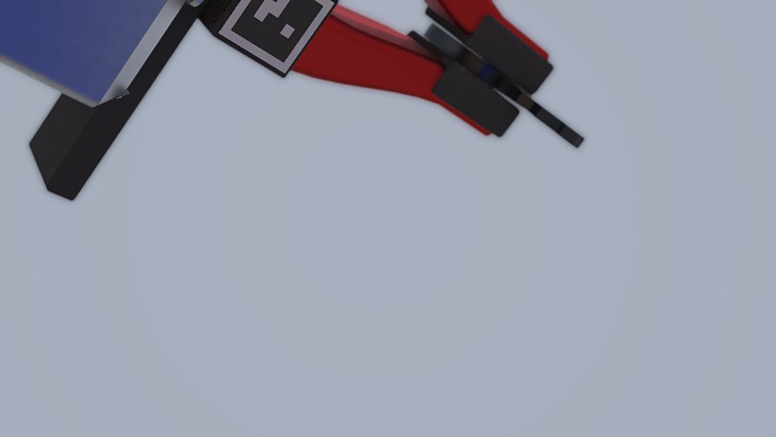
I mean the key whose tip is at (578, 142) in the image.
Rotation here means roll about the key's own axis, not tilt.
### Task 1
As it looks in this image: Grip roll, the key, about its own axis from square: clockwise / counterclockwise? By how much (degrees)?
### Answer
counterclockwise, 1 deg
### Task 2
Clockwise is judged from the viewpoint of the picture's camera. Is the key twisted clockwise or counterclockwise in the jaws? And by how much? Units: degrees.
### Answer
counterclockwise, 1 deg
